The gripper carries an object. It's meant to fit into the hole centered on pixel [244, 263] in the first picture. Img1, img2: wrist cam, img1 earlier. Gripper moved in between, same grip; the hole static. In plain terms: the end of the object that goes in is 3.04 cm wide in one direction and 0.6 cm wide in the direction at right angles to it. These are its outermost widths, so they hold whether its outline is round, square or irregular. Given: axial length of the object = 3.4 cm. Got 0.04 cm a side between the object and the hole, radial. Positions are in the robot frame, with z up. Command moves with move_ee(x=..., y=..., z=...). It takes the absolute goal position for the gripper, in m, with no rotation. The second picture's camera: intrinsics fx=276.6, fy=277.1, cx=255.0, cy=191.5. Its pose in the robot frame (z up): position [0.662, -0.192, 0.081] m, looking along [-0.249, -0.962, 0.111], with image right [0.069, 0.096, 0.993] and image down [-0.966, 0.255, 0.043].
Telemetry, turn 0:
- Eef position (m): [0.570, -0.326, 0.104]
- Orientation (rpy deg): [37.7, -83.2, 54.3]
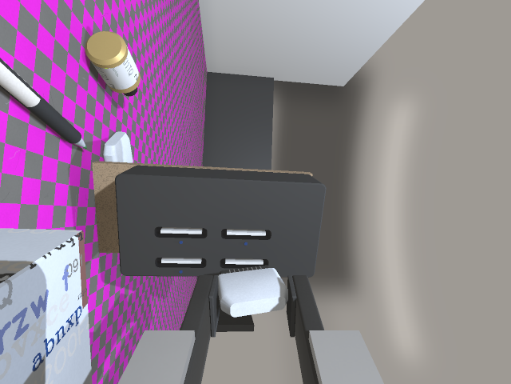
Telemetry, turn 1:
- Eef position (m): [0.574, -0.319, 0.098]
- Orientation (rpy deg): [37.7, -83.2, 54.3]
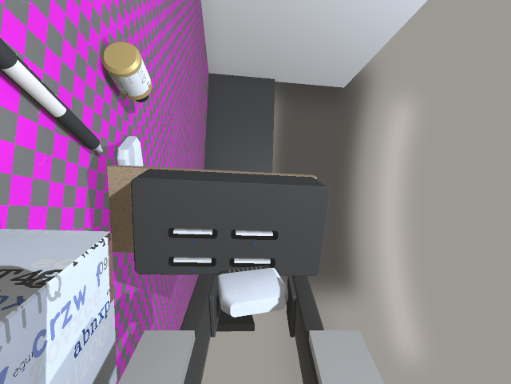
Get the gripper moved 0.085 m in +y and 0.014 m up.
move_ee(x=0.574, y=-0.234, z=0.112)
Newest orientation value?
[37.7, -83.2, 54.3]
